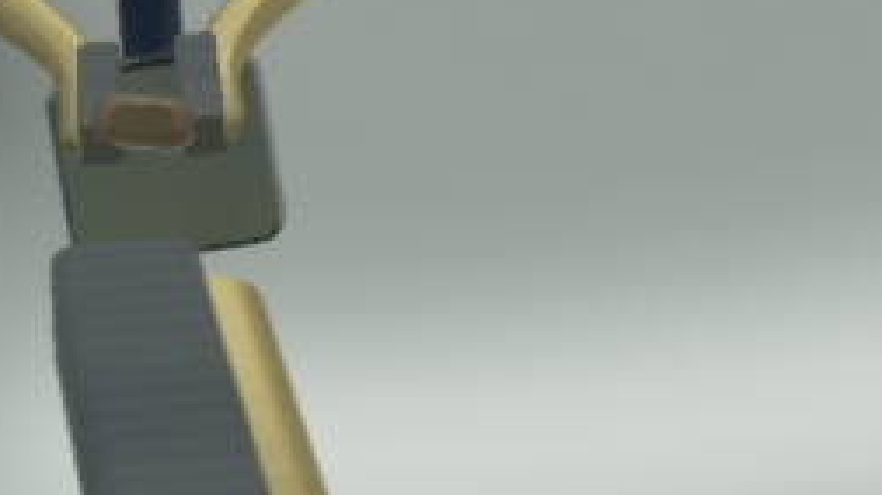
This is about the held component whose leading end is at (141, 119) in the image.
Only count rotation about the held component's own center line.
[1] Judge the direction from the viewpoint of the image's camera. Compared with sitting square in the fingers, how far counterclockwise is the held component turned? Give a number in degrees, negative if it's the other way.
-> -9

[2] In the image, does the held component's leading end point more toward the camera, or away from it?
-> toward

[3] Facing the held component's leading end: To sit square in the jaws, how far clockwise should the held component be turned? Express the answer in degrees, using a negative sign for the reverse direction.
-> -9

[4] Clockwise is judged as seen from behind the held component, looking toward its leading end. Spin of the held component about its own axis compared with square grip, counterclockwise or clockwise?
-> counterclockwise

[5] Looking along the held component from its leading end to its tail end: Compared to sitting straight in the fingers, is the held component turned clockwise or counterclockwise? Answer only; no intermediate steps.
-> clockwise
